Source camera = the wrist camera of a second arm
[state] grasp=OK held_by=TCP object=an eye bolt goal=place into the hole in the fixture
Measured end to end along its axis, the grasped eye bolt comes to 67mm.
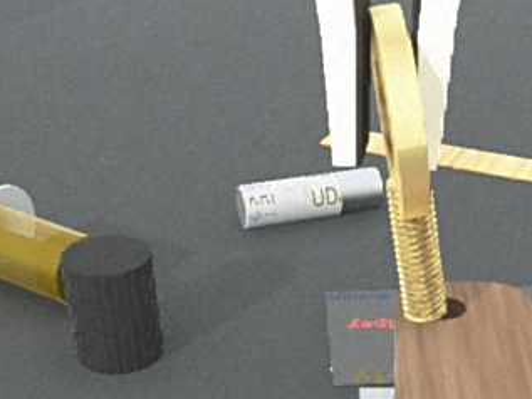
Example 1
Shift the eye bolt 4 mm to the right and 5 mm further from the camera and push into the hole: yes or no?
No. Tilt the eye bolt's back end 9 degrees to the right, pivoting on its bottom. Then make that move, and slide it straight in.
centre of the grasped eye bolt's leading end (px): [425, 312]
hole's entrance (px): [442, 308]
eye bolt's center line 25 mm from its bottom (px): [412, 210]
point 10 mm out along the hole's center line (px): [445, 269]
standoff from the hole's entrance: 1 mm
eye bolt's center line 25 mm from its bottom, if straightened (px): [430, 211]
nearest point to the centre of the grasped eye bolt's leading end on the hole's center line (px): [443, 303]
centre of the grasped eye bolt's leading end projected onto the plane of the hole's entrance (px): [425, 317]
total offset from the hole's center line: 6 mm
